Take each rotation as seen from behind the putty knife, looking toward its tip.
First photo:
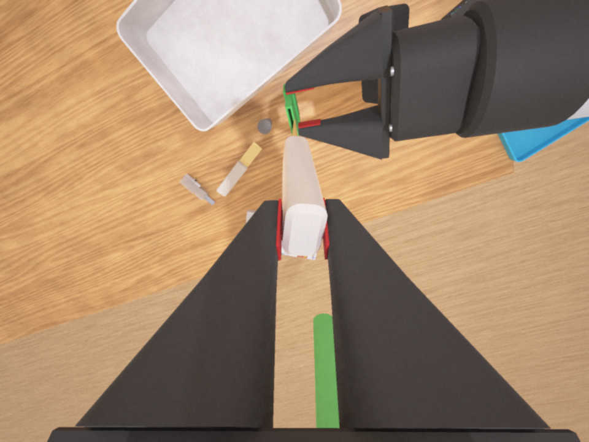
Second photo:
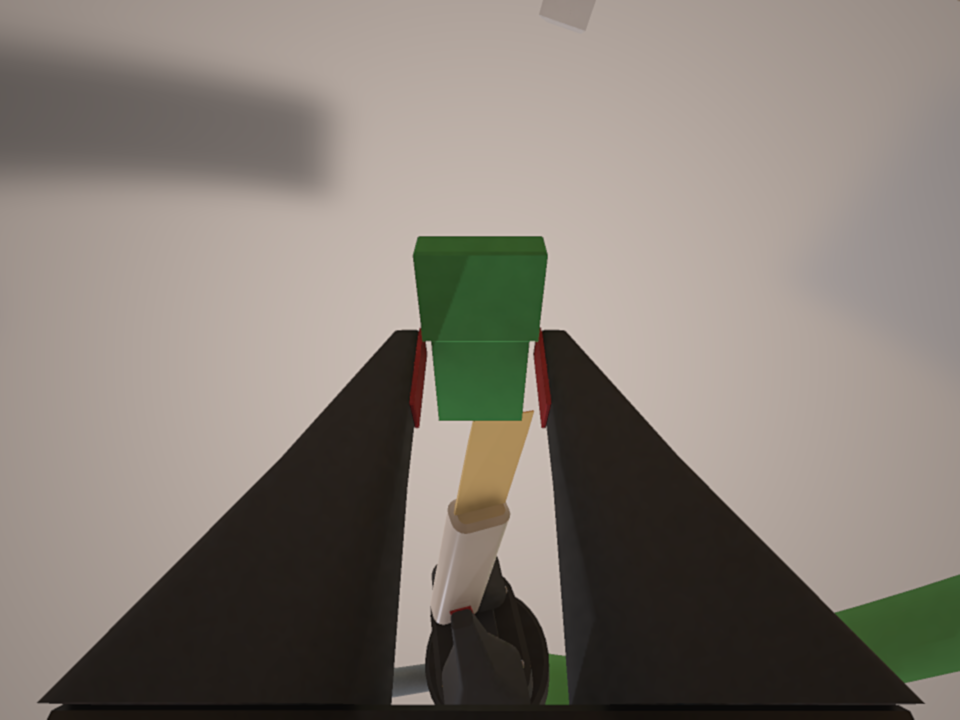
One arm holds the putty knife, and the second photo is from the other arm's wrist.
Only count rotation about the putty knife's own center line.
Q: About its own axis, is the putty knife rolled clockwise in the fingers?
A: yes
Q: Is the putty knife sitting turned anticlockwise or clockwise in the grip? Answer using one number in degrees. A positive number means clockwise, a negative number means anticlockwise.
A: 9
